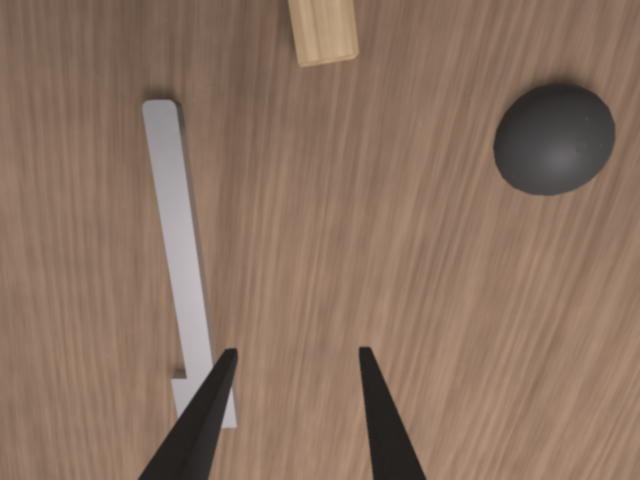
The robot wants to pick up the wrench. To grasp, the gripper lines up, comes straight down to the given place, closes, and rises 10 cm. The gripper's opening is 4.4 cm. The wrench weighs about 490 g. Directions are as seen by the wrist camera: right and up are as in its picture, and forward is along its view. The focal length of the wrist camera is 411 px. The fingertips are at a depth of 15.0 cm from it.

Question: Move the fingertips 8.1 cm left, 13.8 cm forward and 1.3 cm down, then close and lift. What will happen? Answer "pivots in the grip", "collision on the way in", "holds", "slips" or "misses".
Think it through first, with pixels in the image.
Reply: Open fingertips: (161, 317) and (224, 316)
Their height above the table: 0.7 cm
Way in: clear.
The fingers overlap it by 0.4 cm from their tips.
Width at the pads: 1.9 cm
Once gripped, the pads press on it head-on.
Weight: about 490 g
Center of mass: (191, 298), 1.4 cm horizontally from the middle of where it's gripped
The pads can hold that.
Answer: holds
